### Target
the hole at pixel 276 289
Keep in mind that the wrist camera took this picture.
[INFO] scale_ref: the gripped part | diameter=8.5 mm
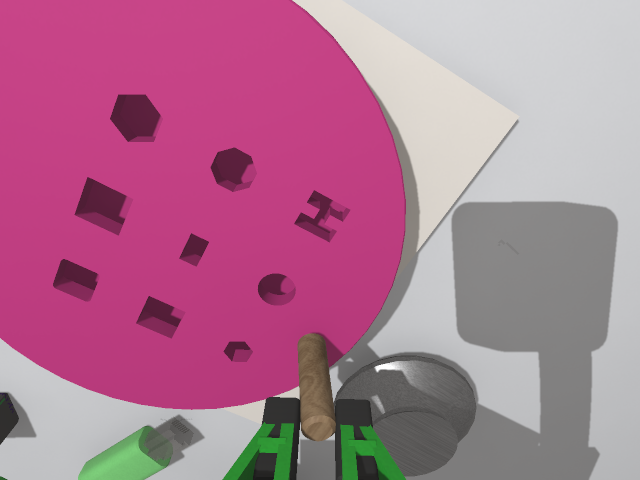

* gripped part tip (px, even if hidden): (311, 342)
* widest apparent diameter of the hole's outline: 38 px
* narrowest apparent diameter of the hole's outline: 32 px
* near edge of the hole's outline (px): (278, 273)
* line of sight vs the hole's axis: 33.3°
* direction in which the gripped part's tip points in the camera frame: [-0.07, -0.44, 0.90]
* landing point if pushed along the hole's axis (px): (311, 339)
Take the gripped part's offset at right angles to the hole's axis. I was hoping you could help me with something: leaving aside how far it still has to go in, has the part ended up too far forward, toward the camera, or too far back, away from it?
back
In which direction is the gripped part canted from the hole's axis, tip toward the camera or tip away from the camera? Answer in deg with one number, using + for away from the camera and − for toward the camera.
0.7
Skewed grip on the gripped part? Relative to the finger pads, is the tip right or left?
left
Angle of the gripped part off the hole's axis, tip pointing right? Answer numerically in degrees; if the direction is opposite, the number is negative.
-5.0
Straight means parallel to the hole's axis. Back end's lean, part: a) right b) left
a
